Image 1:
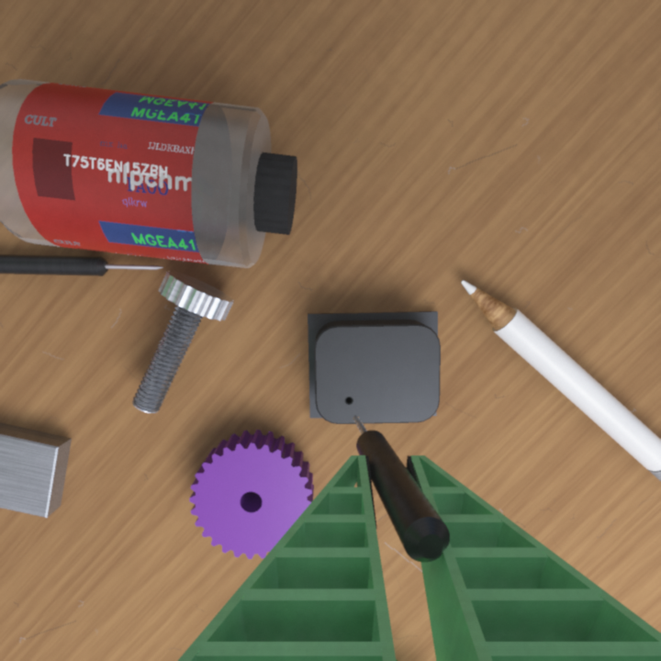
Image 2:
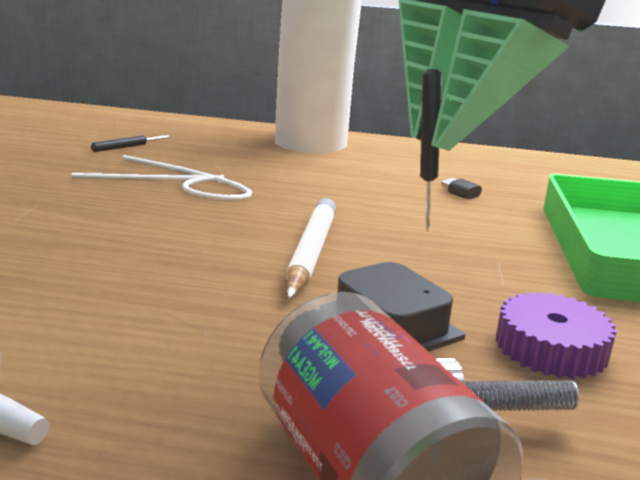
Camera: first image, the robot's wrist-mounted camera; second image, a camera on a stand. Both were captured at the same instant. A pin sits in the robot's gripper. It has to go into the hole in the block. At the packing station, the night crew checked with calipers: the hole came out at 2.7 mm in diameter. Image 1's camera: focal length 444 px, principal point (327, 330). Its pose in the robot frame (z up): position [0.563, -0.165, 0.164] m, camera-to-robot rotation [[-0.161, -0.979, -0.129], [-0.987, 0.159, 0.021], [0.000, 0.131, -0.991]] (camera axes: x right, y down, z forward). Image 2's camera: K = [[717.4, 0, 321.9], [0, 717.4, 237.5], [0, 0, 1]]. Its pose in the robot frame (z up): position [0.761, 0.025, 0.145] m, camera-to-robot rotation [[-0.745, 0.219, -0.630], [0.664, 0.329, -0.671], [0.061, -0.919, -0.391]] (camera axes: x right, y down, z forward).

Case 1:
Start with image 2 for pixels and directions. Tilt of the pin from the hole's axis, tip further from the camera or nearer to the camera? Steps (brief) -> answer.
If it were straight, the pin would be seen about 68° from end-on
It's seen about 73° from end-on
Its tail end leans 73 - 68 = 5° further from the camera, so its tip points nearer to the camera
=> Nearer
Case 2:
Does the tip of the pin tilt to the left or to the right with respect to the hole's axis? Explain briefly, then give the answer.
Tip at (427, 231)
50 mm back along its center line: (430, 124)
If it were straight, that would be at (440, 126)
The difference has a component of 10.5 px to the left
At about 2.3 px/mm, that's 10.5 / 2.3 = 4.6 mm
Its tail end leans asin(4.6 / 50) = 5° that way, so its tip points to the right
=> Right
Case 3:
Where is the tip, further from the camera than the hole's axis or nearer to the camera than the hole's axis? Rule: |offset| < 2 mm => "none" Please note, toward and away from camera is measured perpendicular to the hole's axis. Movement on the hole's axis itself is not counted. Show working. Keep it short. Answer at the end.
Image 2: tip at (427, 231), hole at (426, 291)
Image 1: tip at (354, 415), hole at (349, 400)
Let g be the gap along the axis, d the offset away from image 2's camera, and s the offset to the right in image 2
s ≈ -3.3 mm
In image 2 it looks 27.5 mm out along the axis: 0.9 g + 0.44 d = 27.5
In image 1 it looks 5.3 mm out along the axis: 0.29 g + 0.76 d + 0.58 s = 5.3
Solving: g = 31.9 mm, d = -2.7 mm
=> Nearer
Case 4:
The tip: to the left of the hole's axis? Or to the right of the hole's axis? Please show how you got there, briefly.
Tip at (427, 231), hole at (426, 291)
Gap along the axis ≈ 32.1 mm
Pushed straight in, it lands at (419, 293)
Its miss has a component of 6.8 px to the left
Scale that way ≈ 2.09 px/mm
Offset = 6.8 / 2.09 = 3.3 mm
=> Left
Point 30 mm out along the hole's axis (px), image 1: (353, 425)
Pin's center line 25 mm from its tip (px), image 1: (370, 442)
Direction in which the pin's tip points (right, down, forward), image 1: [-0.11, -0.11, 0.99]
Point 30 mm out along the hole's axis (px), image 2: (434, 234)
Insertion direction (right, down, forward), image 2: [-0.06, 0.92, 0.39]
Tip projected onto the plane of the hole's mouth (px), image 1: (349, 390)
